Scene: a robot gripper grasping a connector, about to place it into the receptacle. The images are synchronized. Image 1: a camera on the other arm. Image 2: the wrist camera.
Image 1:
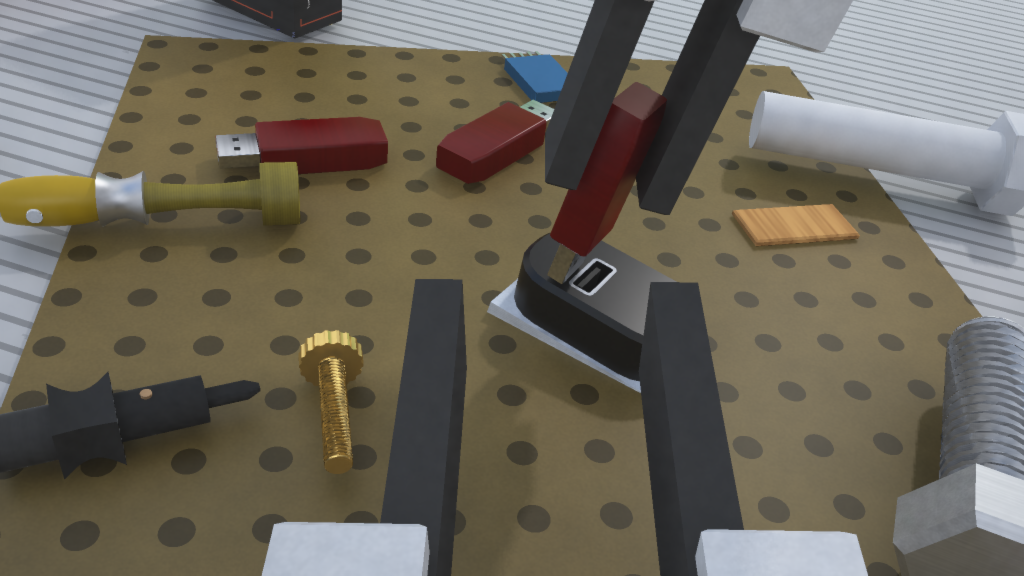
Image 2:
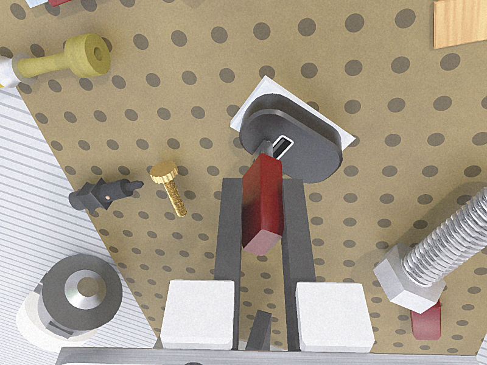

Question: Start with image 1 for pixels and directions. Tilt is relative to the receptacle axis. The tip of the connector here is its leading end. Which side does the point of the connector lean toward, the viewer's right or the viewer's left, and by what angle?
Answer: The viewer's left, 6.2°
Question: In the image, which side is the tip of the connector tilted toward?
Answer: Left
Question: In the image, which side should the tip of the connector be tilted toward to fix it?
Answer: Right
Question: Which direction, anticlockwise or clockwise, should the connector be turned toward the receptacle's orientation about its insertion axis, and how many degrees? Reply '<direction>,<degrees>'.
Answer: clockwise,3.2
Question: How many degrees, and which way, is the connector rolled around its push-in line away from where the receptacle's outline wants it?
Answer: 3.2° counterclockwise.
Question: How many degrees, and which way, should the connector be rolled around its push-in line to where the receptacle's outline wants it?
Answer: 3.2° clockwise.
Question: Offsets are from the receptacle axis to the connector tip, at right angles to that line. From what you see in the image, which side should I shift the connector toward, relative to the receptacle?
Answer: The right
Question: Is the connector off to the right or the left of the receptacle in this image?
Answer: The left
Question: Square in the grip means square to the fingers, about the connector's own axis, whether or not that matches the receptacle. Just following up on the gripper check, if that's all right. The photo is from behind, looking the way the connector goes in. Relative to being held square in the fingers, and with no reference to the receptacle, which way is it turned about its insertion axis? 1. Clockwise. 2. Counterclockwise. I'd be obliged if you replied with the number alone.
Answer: 1
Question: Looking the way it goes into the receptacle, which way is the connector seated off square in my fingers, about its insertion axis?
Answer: Clockwise
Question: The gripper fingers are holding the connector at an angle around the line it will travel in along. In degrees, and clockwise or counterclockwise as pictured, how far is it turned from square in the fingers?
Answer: 28.7 degrees, clockwise
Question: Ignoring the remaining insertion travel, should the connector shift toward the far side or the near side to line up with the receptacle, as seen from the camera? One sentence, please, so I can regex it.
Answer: It should shift toward the far side.
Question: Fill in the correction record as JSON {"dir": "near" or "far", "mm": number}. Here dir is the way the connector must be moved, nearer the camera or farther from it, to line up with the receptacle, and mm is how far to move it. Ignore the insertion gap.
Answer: {"dir": "far", "mm": 2.2}
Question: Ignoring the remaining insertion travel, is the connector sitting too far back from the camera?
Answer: No.
